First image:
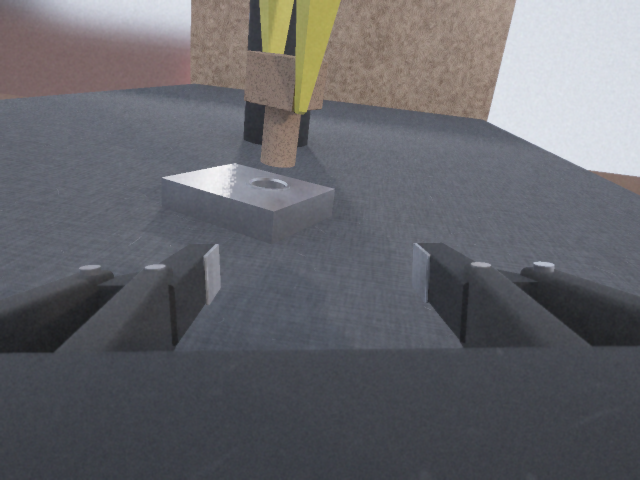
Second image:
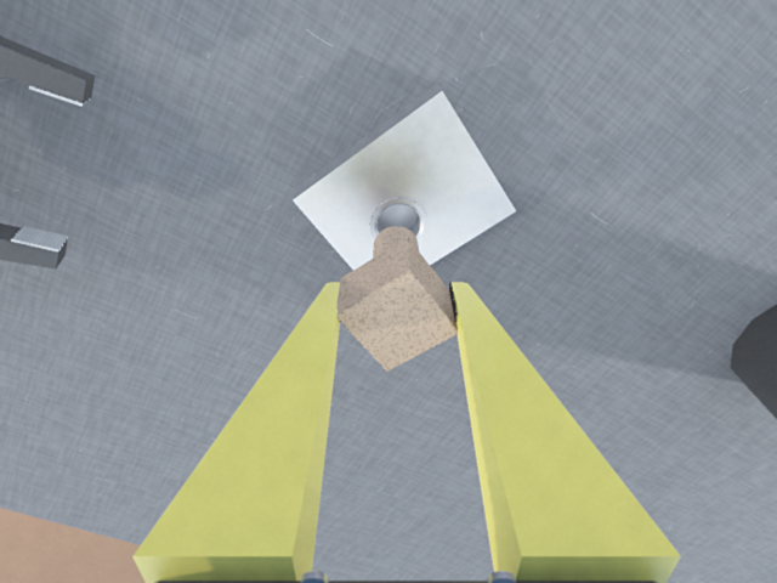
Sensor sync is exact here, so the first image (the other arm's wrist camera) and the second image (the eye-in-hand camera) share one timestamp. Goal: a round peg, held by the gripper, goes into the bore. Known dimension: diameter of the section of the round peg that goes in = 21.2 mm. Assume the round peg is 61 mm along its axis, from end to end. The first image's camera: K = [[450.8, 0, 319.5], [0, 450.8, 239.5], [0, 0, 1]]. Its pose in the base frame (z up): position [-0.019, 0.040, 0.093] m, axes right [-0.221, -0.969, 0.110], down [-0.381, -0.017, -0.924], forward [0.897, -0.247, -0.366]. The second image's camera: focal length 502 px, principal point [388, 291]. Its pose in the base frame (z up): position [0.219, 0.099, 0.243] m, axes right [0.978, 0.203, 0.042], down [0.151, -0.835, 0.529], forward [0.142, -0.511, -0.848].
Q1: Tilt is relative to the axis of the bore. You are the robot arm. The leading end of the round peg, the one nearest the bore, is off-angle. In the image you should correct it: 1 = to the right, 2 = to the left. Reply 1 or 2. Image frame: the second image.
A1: 2
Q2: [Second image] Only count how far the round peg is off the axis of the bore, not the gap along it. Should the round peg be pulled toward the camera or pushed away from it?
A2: pulled
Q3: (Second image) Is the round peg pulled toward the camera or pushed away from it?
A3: pushed
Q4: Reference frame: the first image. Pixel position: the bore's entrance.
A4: [268, 182]
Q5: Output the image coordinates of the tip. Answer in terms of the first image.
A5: [277, 162]
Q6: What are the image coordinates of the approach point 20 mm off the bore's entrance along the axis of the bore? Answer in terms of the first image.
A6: [270, 150]
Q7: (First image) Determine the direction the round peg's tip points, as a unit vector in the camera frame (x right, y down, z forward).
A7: [-0.14, 0.91, 0.39]
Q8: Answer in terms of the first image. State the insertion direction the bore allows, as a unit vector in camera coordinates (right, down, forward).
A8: [-0.11, 0.92, 0.37]
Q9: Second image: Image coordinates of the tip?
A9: [395, 246]
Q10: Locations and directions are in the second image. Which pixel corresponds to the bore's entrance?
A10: [399, 226]
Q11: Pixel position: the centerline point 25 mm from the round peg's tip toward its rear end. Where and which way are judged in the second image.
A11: [396, 274]
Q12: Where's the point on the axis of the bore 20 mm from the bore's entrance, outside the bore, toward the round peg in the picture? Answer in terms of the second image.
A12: [401, 244]
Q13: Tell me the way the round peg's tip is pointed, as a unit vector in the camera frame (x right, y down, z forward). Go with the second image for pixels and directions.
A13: [0.00, -0.54, 0.84]
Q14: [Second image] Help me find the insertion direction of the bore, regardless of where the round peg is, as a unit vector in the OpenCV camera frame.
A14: [-0.04, -0.53, 0.85]
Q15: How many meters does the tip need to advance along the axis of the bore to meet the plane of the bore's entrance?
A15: 0.0134 m
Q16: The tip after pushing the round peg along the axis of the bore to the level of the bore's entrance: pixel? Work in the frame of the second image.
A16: [394, 234]
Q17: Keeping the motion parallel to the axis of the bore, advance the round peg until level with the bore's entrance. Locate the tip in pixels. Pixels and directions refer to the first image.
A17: [276, 183]
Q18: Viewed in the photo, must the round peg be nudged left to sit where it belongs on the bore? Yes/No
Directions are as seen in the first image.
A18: Yes
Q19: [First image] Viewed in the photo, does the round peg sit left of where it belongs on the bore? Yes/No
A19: No
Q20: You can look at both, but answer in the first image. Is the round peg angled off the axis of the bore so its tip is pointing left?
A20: yes
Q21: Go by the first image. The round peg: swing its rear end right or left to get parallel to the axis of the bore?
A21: left
